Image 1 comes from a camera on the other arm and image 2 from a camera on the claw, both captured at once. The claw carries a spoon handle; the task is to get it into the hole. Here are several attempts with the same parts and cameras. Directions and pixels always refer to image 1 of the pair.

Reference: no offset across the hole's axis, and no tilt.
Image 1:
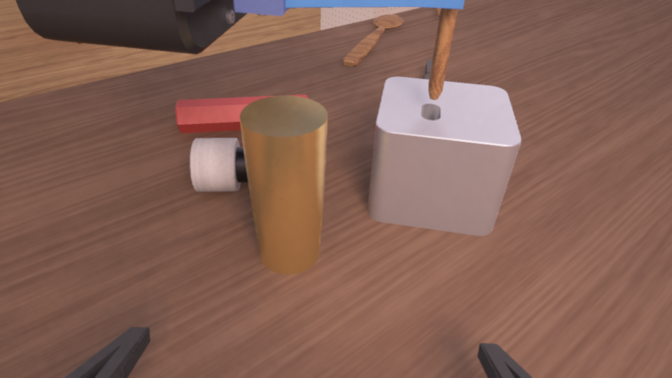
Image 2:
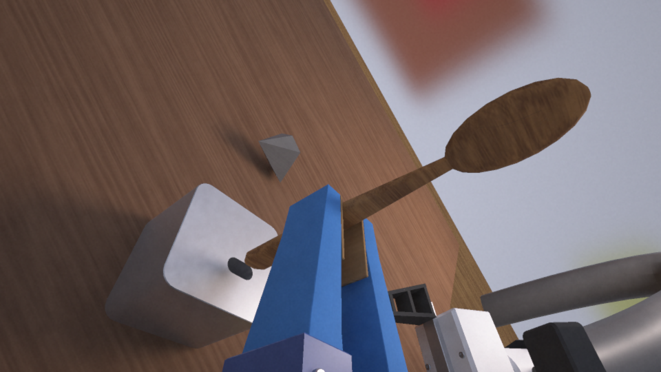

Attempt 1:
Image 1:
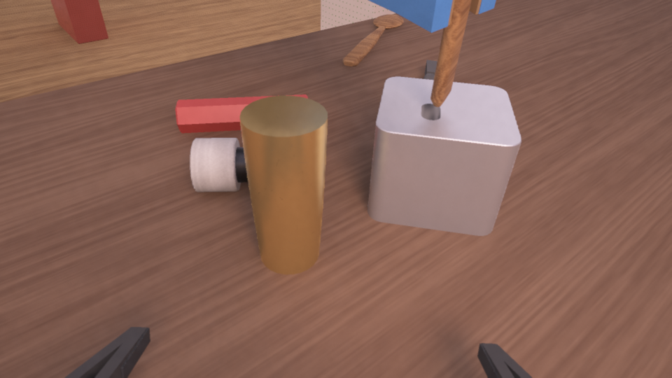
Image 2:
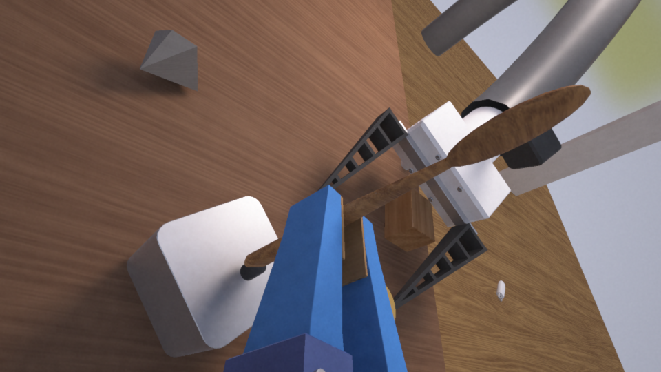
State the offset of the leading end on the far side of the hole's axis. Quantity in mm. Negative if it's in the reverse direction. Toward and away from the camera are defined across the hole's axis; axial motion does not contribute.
2.9

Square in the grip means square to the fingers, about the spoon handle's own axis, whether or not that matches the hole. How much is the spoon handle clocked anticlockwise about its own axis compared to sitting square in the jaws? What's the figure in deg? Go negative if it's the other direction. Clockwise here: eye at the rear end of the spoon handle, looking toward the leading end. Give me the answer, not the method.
26

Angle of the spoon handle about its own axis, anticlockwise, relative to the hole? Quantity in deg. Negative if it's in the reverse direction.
-22

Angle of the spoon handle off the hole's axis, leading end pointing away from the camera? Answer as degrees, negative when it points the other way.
14
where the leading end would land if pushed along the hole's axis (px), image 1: (437, 109)
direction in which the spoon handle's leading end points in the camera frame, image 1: [0.02, 0.64, 0.77]

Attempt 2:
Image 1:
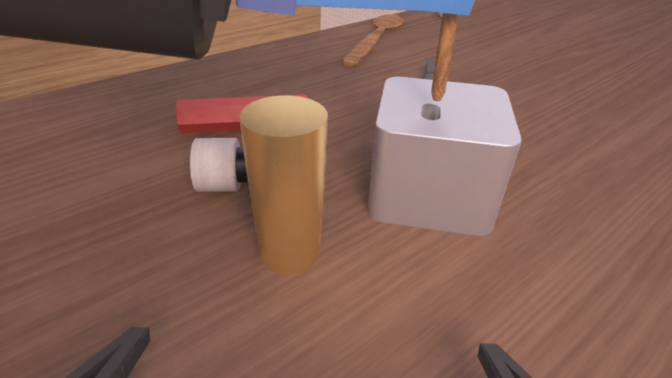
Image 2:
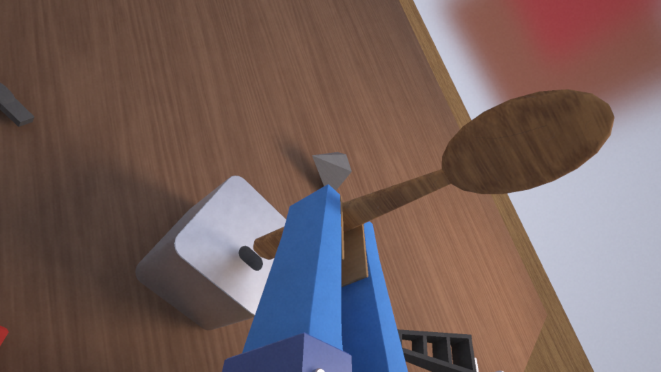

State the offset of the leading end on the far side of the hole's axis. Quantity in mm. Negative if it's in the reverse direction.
1.0

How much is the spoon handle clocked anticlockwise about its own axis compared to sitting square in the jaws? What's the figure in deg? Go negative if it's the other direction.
-18

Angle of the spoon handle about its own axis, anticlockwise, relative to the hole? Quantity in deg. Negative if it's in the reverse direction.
-3

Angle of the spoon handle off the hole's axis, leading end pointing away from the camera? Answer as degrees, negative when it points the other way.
3
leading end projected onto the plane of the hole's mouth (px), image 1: (434, 111)
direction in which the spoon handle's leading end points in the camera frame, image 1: [0.00, 0.77, 0.63]

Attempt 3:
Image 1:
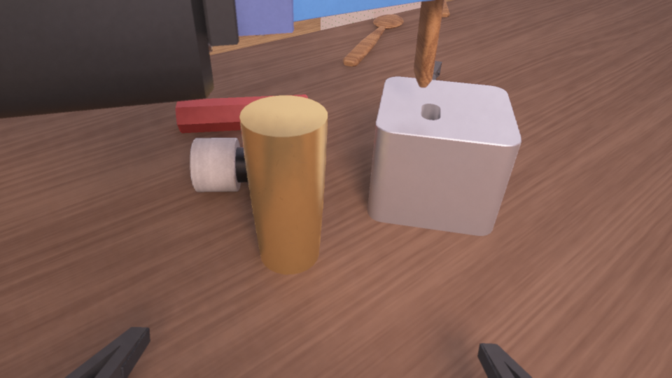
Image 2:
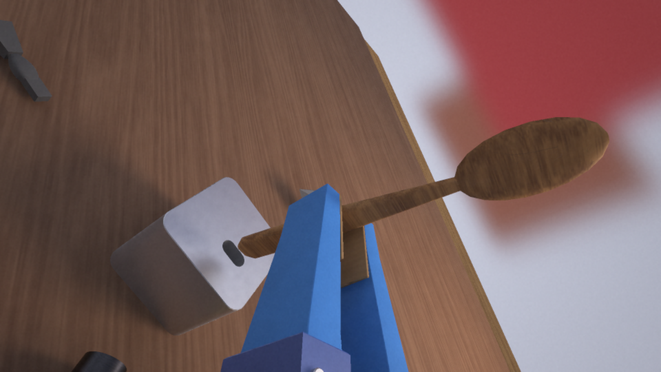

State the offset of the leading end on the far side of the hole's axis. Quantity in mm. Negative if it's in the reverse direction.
0.3

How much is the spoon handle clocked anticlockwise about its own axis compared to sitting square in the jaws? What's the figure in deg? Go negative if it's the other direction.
-9

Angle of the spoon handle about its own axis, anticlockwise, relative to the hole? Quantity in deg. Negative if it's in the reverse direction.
18

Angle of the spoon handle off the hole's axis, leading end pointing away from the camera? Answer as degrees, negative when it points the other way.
9
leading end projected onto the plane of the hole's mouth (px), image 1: (417, 109)
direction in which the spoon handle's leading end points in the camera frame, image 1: [0.02, 0.70, 0.71]

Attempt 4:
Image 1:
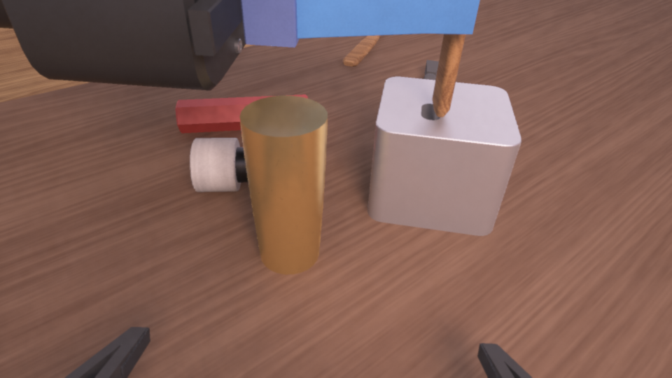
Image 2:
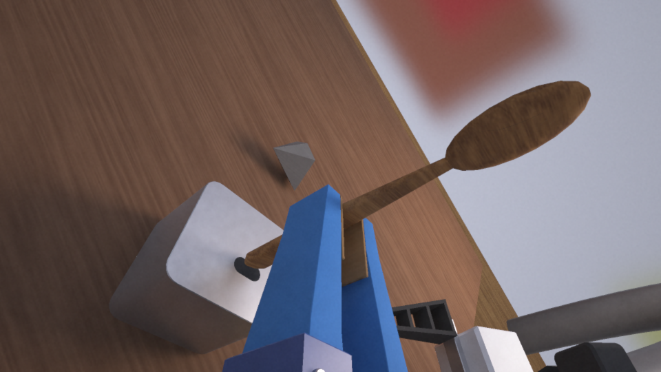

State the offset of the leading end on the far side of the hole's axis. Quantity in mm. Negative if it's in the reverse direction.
-0.4

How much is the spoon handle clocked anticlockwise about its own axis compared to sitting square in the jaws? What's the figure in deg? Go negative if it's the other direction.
9

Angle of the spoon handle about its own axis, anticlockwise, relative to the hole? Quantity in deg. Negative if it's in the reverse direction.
13

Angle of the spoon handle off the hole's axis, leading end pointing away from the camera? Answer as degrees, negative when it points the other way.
2
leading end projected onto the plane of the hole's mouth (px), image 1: (439, 113)
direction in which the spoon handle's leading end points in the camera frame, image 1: [-0.03, 0.78, 0.63]
